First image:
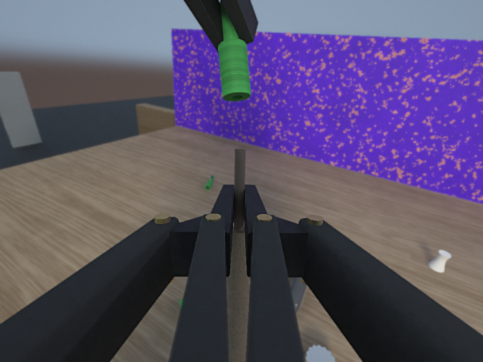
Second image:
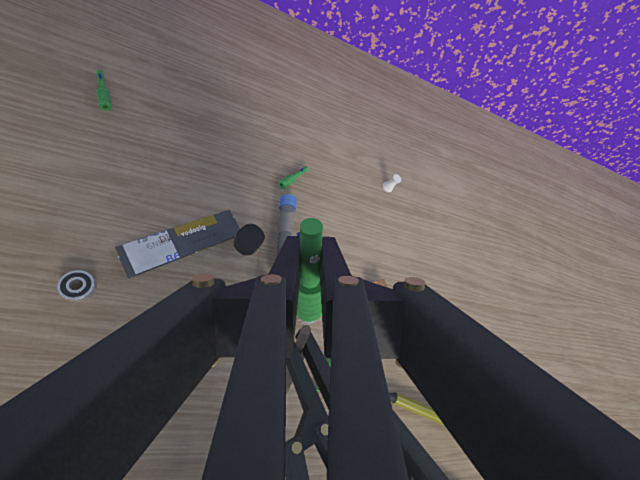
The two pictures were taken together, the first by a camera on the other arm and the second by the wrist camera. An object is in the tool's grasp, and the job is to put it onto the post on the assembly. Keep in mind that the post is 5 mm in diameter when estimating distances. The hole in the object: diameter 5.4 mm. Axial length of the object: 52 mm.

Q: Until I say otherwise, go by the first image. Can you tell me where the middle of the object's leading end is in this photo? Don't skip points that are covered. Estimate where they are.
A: [236, 97]
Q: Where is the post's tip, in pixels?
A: [240, 149]
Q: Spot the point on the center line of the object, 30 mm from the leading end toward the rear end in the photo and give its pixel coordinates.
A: [230, 29]
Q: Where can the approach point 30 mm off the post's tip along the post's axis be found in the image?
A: [241, 80]
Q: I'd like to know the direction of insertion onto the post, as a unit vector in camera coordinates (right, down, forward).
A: [-0.02, 0.99, 0.15]
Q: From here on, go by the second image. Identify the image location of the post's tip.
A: [305, 329]
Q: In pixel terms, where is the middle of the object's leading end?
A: [309, 308]
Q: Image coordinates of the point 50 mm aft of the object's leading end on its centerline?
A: [311, 230]
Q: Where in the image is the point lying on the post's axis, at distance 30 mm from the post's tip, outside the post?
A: [317, 302]
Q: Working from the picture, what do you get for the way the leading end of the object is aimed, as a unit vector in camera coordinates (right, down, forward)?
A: [-0.04, 0.66, 0.75]
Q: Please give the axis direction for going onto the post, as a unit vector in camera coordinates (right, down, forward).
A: [-0.19, 0.61, 0.77]
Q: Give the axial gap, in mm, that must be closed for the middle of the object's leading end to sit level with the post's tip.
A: 23.0 mm
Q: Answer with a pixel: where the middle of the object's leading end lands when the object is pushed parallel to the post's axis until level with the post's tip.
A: [301, 329]
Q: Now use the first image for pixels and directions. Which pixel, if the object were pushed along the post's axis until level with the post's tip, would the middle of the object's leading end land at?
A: [236, 149]
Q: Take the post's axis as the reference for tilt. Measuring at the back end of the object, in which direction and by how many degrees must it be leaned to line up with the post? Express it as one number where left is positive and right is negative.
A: -6.3°
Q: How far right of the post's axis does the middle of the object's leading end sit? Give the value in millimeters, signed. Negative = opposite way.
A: -2.0
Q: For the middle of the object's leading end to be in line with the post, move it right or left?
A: Right
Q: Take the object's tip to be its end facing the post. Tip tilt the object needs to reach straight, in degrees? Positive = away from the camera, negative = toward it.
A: +7.0°
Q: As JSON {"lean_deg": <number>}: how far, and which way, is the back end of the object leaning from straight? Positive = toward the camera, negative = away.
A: {"lean_deg": -7.0}
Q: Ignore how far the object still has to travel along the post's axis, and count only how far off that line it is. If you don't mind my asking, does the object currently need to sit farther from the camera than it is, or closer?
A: closer
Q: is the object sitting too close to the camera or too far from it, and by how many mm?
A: too far from the camera, 1.2 mm
